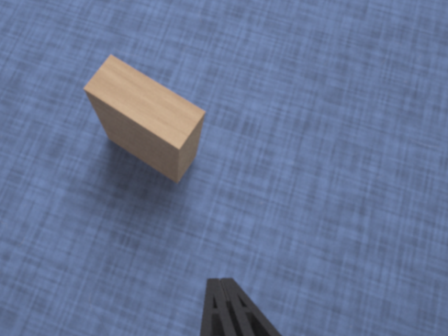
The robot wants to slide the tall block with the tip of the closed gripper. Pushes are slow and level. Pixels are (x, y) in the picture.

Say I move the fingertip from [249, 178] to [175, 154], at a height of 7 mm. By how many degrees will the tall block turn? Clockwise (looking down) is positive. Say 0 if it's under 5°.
0
